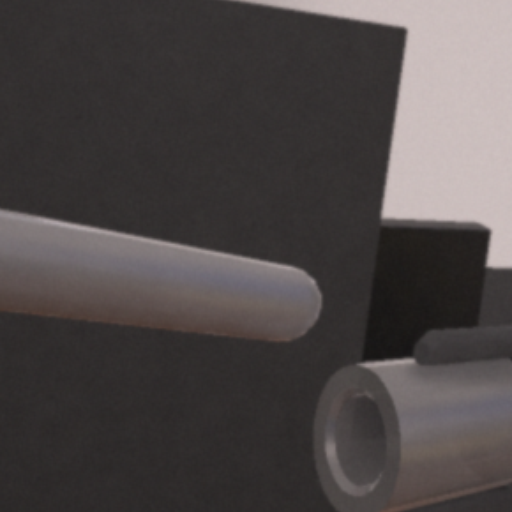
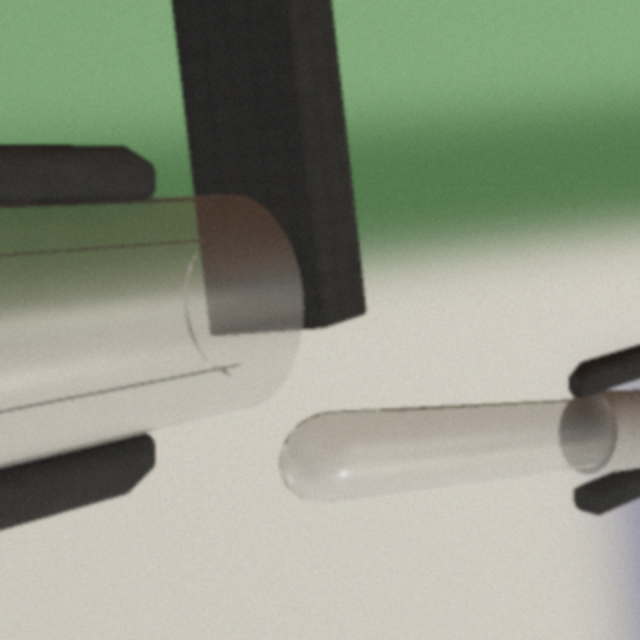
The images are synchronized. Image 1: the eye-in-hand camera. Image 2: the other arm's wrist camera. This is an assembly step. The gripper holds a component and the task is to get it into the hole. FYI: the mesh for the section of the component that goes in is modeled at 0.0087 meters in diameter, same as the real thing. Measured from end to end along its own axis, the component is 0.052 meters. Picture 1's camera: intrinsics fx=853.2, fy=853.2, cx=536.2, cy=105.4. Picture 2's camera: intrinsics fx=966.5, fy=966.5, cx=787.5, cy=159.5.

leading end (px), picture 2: (286,460)
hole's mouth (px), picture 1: (354,440)
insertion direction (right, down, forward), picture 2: [-0.46, 0.00, -0.89]
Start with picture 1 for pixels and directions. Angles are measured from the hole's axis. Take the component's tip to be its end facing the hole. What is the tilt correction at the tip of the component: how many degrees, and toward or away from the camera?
8° toward the camera
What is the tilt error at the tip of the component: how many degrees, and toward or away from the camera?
8° away from the camera
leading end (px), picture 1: (310,307)
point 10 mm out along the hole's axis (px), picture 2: (334,288)
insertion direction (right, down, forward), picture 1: [0.68, 0.14, 0.72]
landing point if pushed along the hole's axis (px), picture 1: (360,306)
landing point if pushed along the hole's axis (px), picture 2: (210,483)
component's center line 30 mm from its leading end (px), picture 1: (69,270)
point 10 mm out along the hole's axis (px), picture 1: (283,453)
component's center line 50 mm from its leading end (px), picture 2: (635,428)
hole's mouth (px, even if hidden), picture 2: (232,301)
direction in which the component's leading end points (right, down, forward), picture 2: [-0.53, -0.17, -0.83]
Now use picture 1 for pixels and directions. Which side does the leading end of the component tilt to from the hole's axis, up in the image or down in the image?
down
